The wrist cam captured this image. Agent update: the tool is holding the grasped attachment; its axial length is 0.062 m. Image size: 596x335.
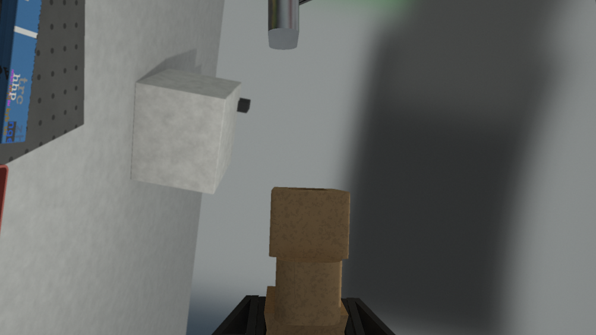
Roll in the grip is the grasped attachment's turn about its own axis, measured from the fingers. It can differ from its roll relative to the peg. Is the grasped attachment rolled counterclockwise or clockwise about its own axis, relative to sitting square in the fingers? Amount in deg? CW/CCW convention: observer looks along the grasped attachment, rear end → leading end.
0°
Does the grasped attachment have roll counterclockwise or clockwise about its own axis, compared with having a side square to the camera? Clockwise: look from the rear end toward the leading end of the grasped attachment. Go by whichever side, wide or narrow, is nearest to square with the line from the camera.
clockwise
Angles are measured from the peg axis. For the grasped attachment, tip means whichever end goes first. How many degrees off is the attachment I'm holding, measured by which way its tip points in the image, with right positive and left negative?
2°
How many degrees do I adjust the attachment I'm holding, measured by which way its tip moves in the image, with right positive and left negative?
-2°
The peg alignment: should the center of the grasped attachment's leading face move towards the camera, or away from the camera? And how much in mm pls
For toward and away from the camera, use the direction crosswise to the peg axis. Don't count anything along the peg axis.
5.6 mm away
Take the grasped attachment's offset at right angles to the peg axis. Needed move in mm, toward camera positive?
-5.6 mm
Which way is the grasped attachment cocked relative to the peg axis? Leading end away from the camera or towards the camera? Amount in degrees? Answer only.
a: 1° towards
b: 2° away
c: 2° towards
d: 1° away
b
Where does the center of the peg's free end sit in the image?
(283, 39)
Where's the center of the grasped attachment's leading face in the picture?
(307, 189)
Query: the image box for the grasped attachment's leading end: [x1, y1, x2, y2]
[271, 186, 351, 191]
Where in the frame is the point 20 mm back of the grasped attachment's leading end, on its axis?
(304, 271)
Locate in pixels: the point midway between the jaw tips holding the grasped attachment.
(302, 309)
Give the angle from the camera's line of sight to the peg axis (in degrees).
74
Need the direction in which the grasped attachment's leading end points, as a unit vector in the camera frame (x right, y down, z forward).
[0.03, -1.00, 0.03]
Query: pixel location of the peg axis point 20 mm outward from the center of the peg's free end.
(283, 117)
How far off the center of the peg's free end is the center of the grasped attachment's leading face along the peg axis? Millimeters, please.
38.0 mm
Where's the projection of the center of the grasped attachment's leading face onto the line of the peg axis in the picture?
(283, 187)
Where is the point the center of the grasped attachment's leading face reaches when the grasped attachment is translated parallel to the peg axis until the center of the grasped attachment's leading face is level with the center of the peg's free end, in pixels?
(307, 33)
